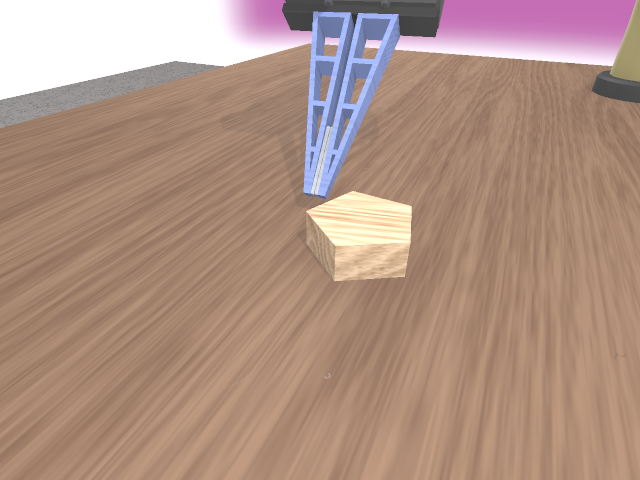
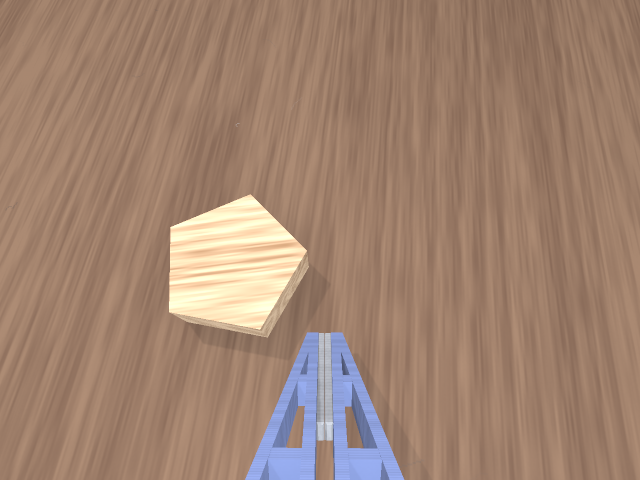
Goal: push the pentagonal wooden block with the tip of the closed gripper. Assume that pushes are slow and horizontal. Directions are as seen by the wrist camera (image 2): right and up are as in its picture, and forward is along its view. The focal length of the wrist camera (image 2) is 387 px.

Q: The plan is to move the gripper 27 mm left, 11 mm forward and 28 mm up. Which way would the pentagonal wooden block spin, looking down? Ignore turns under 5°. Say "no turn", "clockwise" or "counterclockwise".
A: counterclockwise

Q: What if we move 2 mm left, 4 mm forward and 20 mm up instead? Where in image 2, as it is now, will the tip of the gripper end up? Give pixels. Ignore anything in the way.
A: (318, 284)

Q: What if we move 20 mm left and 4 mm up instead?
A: (268, 329)

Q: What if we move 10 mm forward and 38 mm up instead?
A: (324, 234)

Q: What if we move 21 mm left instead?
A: (266, 339)

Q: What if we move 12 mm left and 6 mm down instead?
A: (291, 356)

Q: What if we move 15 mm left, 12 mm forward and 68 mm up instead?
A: (285, 158)
